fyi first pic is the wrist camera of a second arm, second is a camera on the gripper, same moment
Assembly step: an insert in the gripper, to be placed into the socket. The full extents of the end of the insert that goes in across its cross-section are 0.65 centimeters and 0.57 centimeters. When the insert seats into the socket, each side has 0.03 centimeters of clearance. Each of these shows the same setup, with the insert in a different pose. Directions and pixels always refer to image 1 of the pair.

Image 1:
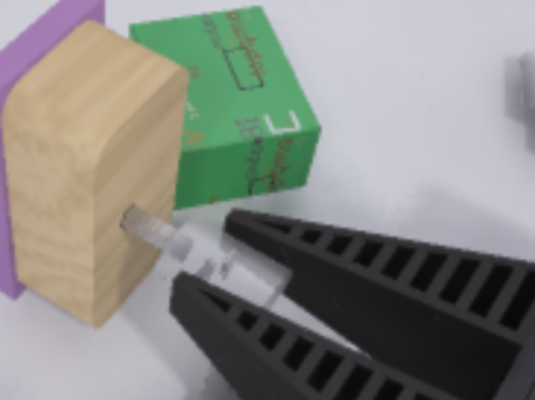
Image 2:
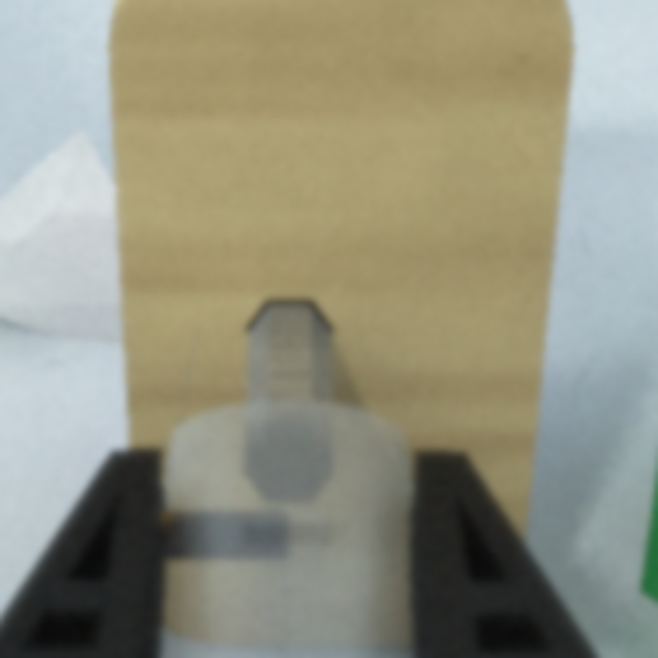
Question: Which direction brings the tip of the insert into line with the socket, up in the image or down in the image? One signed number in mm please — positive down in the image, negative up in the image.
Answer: 0.0

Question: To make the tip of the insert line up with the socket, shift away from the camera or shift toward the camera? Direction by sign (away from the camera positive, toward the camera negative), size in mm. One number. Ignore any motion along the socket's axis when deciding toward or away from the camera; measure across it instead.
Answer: 0.0

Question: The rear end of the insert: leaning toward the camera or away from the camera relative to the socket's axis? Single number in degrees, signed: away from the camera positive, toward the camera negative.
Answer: 0

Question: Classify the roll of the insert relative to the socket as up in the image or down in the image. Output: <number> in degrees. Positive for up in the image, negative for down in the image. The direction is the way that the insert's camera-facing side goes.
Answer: 0

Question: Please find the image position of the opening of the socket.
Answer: (128, 216)

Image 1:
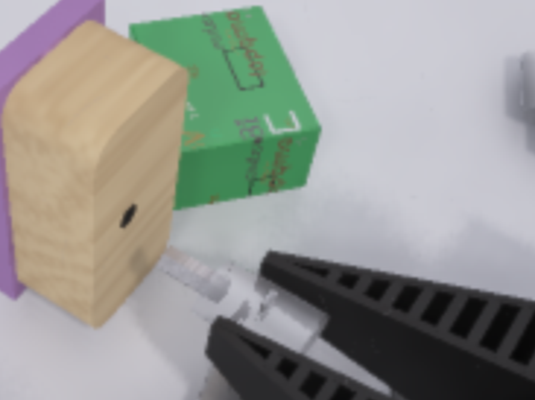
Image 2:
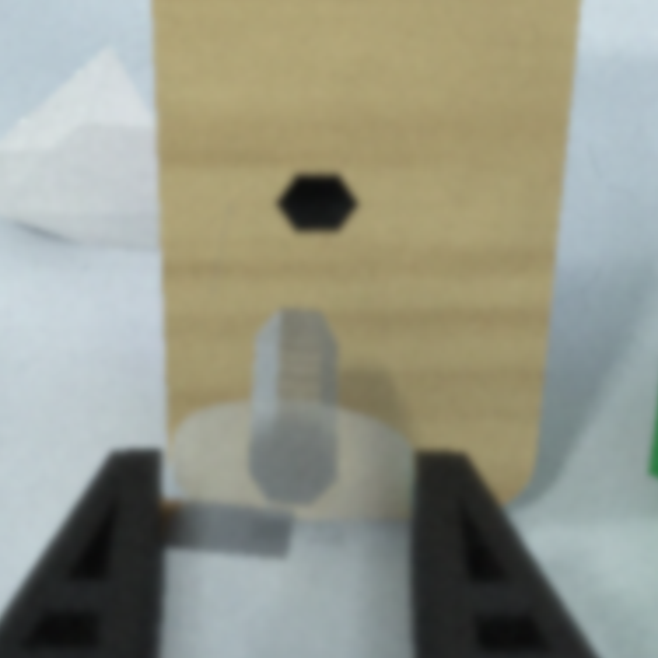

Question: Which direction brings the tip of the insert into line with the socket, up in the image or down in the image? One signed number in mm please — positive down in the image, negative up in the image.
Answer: -3.8

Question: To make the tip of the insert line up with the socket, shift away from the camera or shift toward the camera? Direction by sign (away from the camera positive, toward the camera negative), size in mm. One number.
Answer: -3.0

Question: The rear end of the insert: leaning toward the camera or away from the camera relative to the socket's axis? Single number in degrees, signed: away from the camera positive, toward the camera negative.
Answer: -2

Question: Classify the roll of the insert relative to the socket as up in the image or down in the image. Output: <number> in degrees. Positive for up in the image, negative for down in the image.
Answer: 6

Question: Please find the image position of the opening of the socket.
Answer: (128, 216)

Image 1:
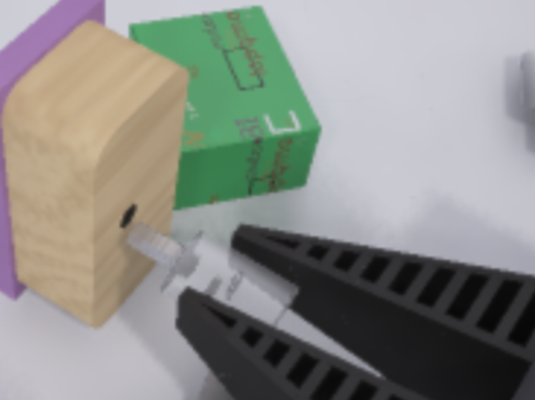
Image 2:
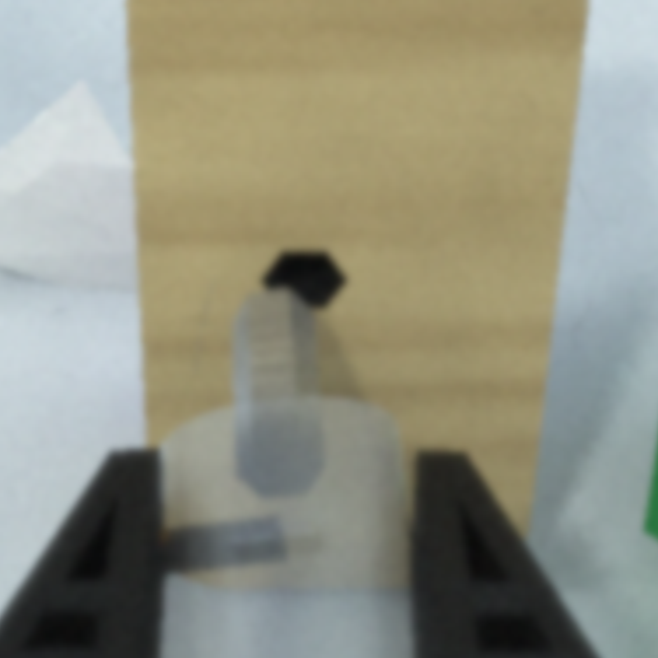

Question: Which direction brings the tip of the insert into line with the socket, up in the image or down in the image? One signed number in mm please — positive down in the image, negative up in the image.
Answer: -2.5

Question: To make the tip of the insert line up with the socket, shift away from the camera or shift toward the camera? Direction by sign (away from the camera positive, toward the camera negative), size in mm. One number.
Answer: 0.8

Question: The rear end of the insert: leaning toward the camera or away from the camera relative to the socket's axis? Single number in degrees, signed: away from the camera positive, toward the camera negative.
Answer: 3

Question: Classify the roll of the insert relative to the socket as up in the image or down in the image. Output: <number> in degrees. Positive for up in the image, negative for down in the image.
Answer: -8

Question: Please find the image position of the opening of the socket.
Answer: (128, 216)

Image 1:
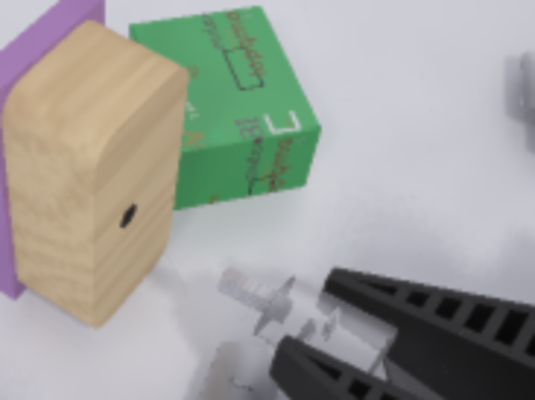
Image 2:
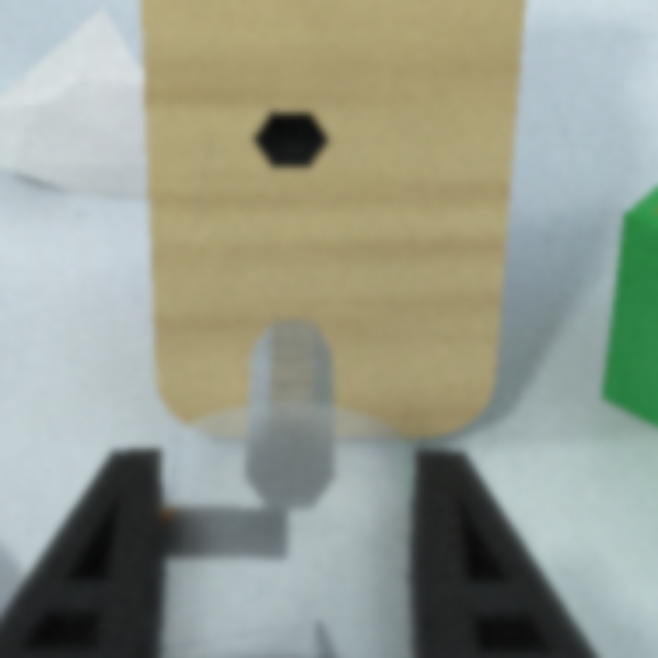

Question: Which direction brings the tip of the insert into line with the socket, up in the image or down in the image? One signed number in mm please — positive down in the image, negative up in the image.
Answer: -1.3

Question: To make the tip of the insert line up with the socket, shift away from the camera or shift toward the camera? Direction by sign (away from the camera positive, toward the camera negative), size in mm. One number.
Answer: -2.3

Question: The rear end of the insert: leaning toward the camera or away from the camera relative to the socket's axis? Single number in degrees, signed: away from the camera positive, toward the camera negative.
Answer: -5

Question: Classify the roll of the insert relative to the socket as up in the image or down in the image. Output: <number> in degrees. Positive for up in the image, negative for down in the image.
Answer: 0

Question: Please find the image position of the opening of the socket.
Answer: (128, 216)
